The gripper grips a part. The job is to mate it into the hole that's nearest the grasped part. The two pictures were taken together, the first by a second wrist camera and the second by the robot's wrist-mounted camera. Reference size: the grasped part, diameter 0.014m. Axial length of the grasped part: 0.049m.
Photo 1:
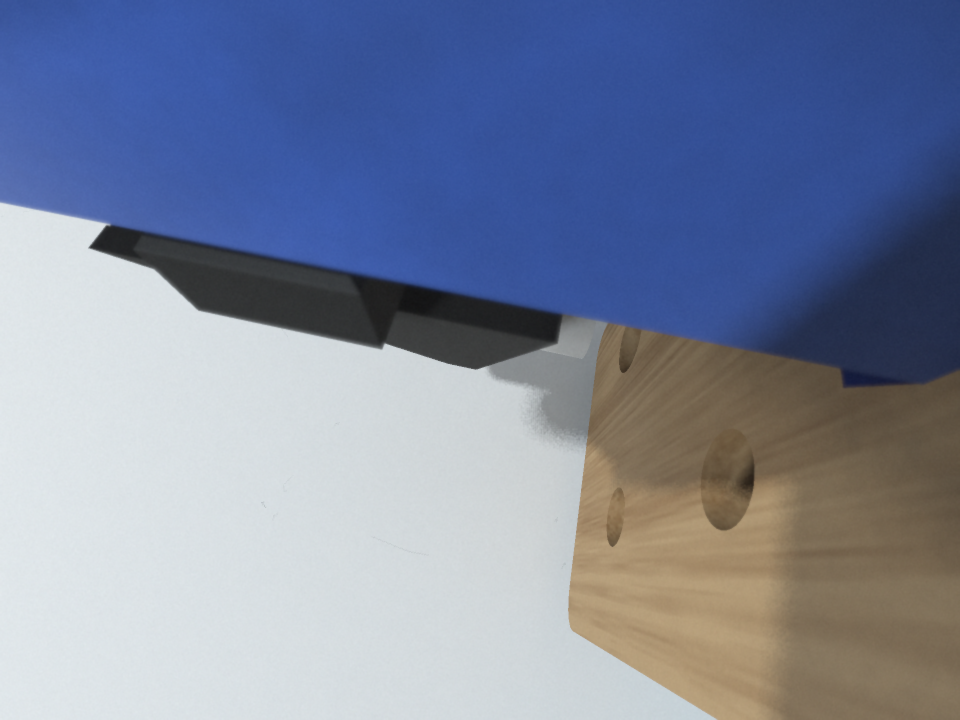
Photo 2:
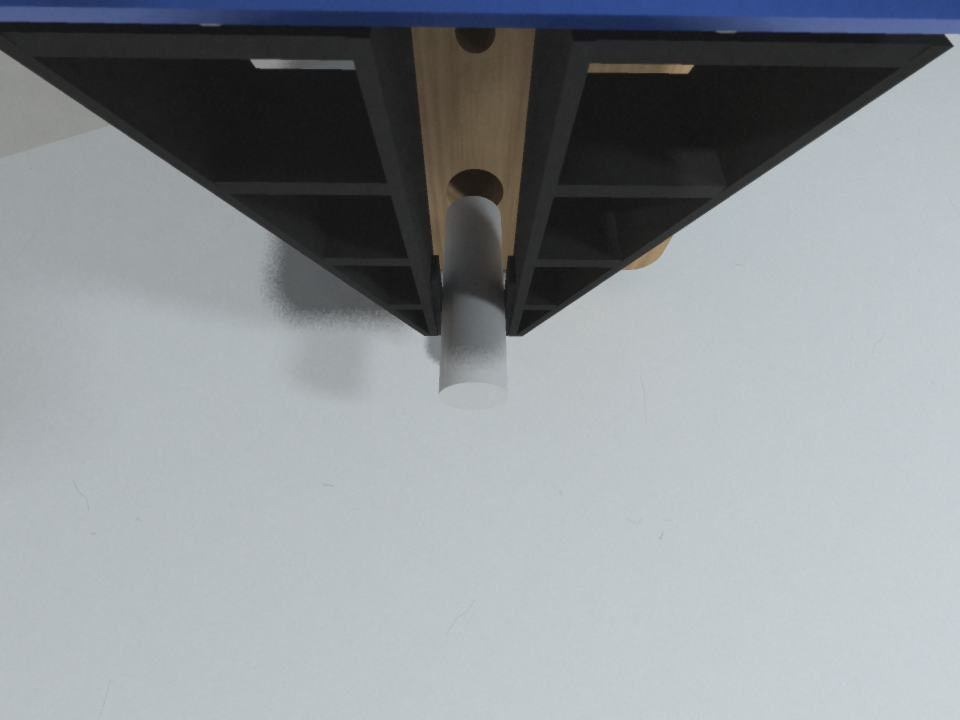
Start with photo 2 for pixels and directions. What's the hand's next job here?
Move the part 0.6 mm to the far side. Then guide it straight in.
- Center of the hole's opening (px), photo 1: (630, 339)
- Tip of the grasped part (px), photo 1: (588, 327)
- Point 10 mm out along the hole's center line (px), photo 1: (584, 330)
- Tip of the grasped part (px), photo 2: (473, 218)
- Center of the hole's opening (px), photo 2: (474, 192)
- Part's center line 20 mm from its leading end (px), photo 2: (473, 281)
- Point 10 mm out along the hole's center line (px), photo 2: (474, 221)
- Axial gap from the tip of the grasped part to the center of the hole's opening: 9.4 mm
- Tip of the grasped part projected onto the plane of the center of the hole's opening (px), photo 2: (473, 190)
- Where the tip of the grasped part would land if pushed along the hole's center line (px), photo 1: (631, 336)
